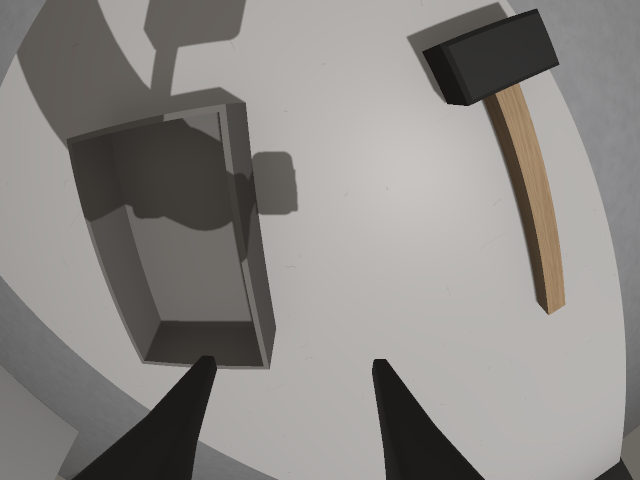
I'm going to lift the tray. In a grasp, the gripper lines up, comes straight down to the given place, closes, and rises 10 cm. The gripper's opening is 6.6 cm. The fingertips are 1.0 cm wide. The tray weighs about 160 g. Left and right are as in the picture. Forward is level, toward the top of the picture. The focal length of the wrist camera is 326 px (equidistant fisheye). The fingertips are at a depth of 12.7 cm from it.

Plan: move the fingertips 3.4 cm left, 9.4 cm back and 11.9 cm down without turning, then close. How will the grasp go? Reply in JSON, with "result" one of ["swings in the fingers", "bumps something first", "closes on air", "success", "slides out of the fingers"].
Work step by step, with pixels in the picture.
Open fingertips: [231, 339] and [305, 341]
Their height above the table: 1.3 cm
Way in: a finger hits the tray at [217, 368].
Answer: {"result": "bumps something first"}

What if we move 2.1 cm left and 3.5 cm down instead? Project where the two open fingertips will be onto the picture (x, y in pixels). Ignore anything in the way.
[193, 312] and [320, 316]

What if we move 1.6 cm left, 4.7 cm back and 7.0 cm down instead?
[230, 336] and [327, 338]
